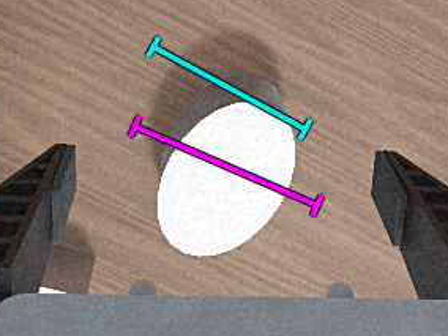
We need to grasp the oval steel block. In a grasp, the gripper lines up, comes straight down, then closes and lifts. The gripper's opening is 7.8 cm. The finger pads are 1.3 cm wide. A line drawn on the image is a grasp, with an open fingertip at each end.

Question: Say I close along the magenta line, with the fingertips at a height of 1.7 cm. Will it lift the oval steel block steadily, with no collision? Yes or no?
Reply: Yes
